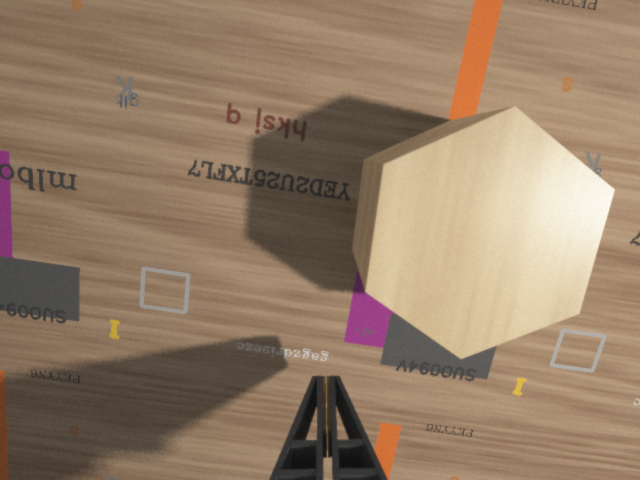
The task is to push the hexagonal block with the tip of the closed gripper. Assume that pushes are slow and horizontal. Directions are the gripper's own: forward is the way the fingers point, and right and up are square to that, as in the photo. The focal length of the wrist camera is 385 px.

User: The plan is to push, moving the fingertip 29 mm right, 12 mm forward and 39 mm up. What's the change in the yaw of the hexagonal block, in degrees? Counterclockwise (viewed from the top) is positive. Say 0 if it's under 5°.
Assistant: 0
